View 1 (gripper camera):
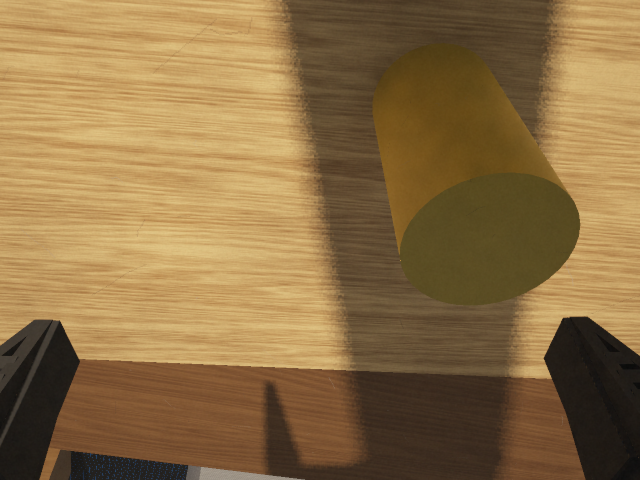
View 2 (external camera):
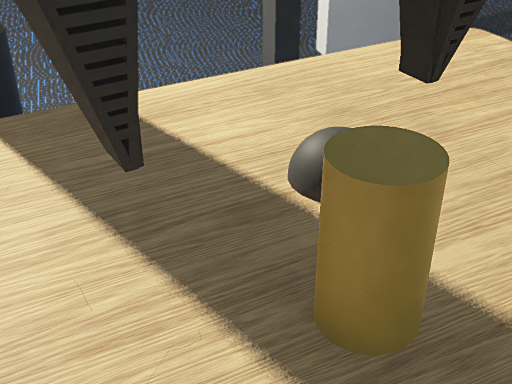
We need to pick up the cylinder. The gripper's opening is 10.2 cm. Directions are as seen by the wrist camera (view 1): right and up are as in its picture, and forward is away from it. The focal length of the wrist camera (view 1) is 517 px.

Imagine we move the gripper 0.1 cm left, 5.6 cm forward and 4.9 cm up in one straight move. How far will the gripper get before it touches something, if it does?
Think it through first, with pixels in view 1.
Path of the gripper's tip: (313, 339) to (312, 153)
Height above the table: 10.6 cm to 3.2 cm
After 2.8 cm, a finger hits the cylinder at (524, 229).
Answer: About 2.8 cm
